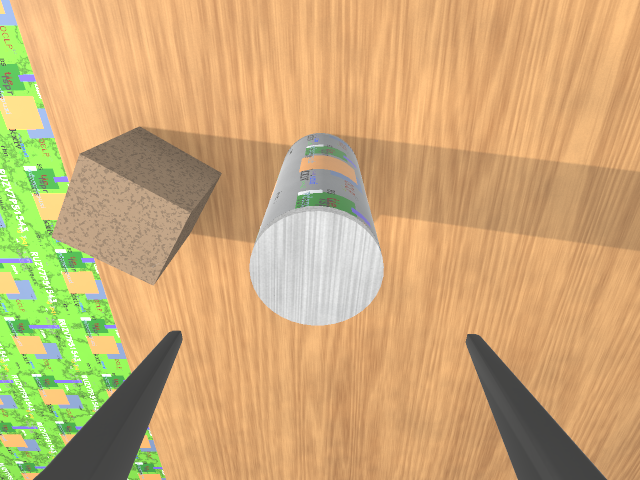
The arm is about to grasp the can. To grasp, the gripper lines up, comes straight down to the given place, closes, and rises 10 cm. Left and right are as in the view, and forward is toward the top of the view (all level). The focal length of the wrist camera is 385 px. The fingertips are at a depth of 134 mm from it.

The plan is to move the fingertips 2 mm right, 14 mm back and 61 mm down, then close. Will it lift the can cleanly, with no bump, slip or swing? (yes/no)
no

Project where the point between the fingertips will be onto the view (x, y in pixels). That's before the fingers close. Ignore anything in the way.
[327, 275]

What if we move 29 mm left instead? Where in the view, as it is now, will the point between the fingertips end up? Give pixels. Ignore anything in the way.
[241, 336]

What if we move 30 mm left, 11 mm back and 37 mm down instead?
[256, 300]
